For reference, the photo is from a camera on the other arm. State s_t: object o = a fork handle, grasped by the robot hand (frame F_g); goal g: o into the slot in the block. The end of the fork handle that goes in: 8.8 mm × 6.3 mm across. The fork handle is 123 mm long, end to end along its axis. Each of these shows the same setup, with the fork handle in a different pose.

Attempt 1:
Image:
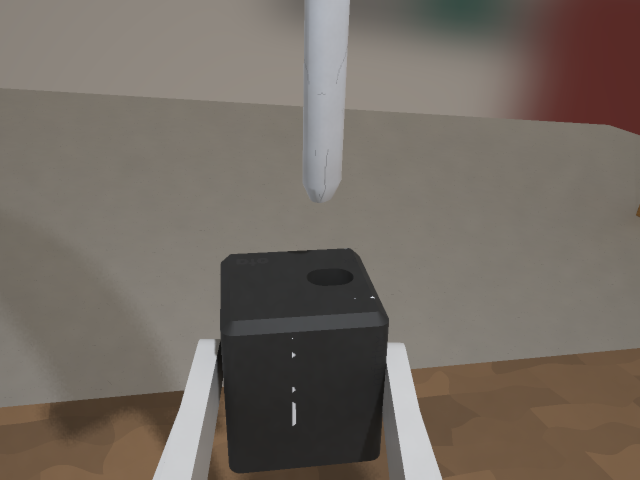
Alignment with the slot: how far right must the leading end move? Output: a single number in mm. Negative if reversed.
2.2
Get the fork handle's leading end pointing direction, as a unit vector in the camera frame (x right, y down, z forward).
[-0.02, 0.85, 0.52]

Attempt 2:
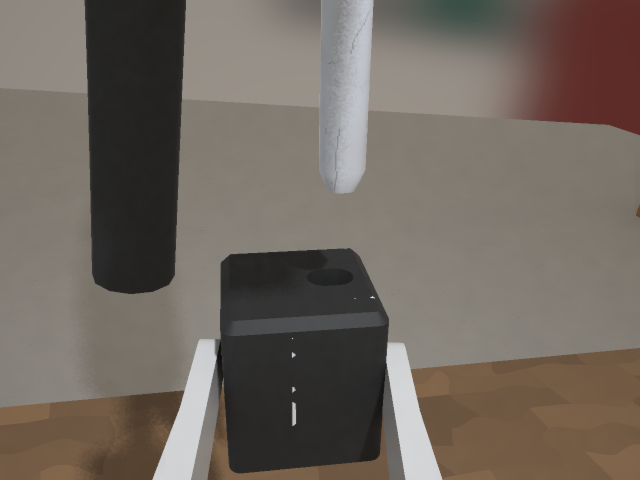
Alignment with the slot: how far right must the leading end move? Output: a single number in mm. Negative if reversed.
-1.8
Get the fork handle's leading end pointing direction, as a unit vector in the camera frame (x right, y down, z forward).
[-0.01, 0.91, 0.40]

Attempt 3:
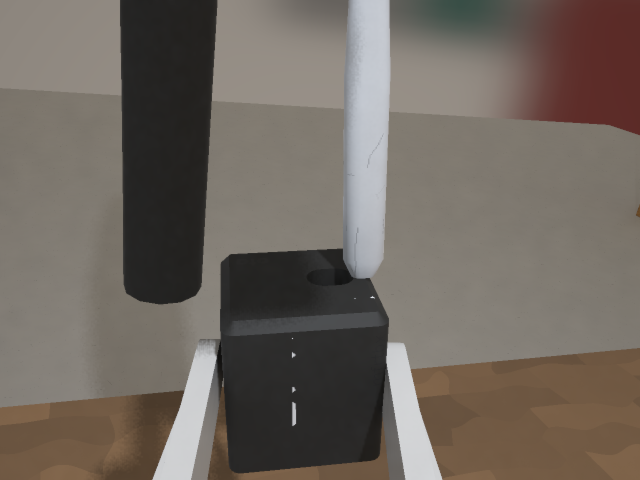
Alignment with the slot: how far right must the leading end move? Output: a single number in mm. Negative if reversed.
-7.0
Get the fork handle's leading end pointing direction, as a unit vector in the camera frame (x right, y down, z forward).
[0.01, 0.91, 0.41]
